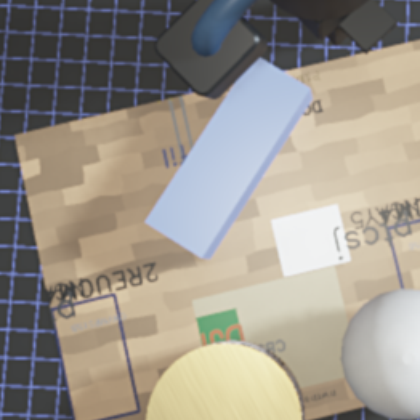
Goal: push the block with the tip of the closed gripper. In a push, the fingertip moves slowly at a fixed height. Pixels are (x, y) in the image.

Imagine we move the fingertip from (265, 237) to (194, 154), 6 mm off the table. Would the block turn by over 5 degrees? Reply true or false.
true
